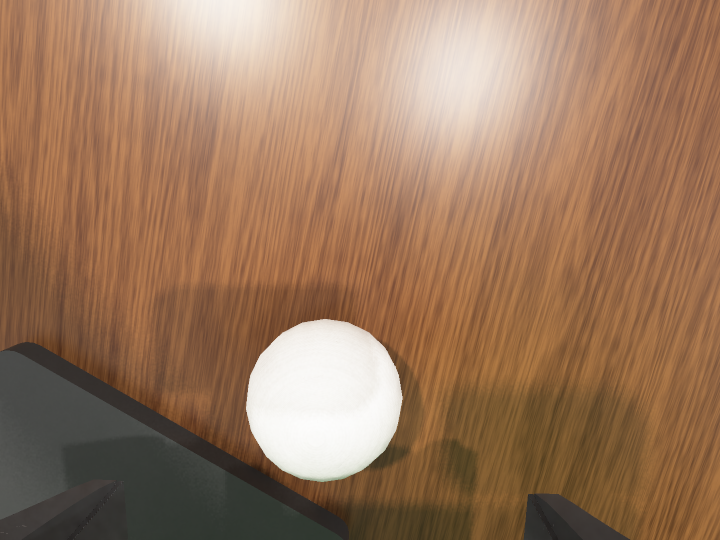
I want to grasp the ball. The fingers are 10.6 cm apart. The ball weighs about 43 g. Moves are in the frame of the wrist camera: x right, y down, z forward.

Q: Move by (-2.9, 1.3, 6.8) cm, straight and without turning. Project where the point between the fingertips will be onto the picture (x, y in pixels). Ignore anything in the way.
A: (269, 455)

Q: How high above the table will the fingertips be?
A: -0.4 cm

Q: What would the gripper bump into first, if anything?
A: The phone
